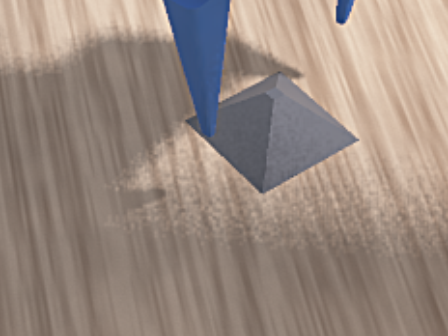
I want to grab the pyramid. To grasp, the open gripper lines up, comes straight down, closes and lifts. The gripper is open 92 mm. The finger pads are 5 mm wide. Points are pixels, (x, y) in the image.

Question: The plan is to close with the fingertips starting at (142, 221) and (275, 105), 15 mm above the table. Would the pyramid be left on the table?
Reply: Yes
